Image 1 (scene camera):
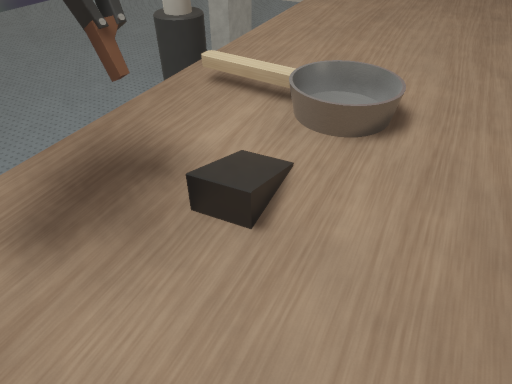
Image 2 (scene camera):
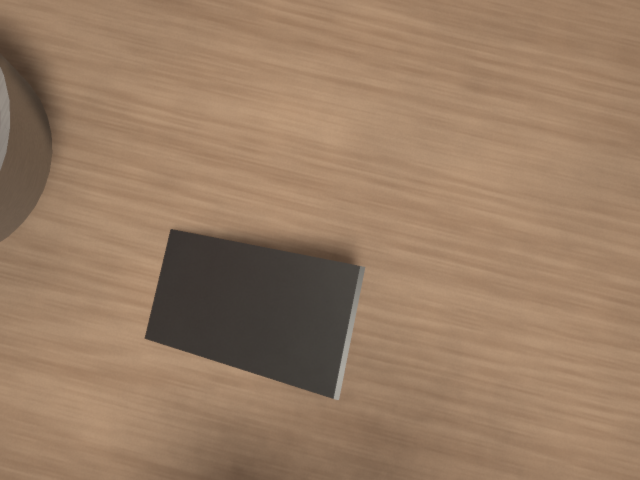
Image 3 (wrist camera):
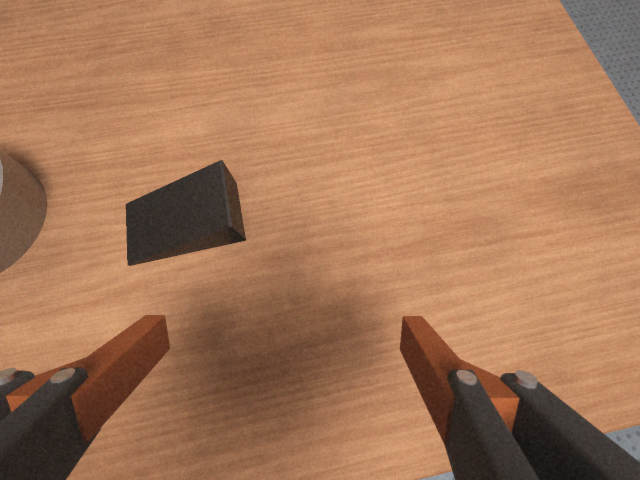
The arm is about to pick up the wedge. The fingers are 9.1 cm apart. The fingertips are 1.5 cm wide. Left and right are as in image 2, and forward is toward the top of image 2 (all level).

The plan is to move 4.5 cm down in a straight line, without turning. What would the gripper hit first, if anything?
Nothing
